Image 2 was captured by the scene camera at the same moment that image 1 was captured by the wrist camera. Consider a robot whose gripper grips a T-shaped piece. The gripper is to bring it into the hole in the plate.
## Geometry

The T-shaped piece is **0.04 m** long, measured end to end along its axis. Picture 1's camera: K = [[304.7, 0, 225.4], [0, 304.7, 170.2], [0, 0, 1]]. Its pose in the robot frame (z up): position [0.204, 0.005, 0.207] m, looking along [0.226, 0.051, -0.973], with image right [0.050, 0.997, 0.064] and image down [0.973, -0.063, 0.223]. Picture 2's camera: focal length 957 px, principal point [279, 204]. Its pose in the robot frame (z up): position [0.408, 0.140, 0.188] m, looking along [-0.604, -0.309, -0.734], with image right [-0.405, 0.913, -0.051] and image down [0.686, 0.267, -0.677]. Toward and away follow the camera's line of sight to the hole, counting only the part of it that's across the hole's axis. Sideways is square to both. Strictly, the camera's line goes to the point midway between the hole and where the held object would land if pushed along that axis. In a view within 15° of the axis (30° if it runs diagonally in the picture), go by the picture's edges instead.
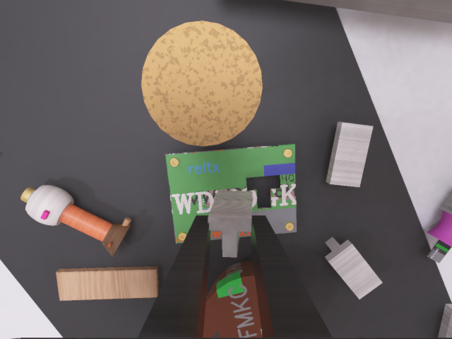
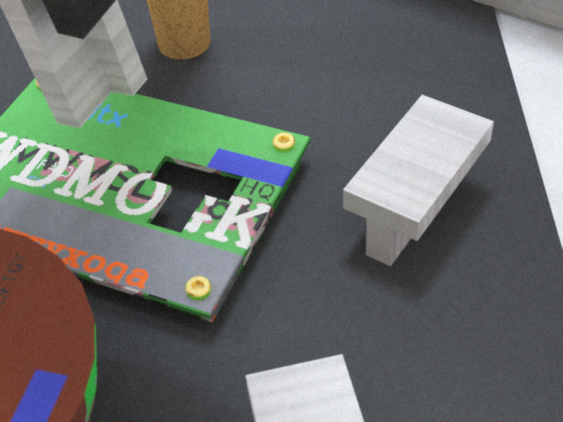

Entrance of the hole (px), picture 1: [263, 192]
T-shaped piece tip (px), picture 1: [235, 207]
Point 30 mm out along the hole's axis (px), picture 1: [273, 207]
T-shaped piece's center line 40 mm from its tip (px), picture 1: [229, 237]
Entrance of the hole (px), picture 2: [184, 196]
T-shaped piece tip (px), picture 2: [92, 99]
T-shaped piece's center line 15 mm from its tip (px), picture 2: [70, 50]
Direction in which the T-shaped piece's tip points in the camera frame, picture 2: [0.20, 0.70, 0.69]
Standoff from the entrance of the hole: 26 mm
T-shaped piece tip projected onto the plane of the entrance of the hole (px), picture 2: [111, 172]
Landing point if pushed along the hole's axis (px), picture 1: [231, 194]
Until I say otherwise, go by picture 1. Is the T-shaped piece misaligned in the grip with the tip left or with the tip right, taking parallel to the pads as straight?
Right
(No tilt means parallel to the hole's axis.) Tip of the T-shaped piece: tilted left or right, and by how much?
Right by 9°
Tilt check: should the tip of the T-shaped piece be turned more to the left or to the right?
left
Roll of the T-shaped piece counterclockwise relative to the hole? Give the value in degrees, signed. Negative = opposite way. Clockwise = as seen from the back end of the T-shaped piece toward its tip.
-4
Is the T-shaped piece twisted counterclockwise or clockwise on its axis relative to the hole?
Clockwise
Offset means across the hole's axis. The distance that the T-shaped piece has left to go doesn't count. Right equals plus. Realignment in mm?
21 mm
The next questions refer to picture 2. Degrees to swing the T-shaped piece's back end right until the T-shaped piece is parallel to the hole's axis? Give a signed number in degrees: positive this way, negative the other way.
8
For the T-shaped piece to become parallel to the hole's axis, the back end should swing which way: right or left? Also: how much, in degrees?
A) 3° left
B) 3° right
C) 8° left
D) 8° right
D
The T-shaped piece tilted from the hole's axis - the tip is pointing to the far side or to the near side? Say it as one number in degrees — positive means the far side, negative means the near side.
-5
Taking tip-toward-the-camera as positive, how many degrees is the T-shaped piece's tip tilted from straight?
5 degrees
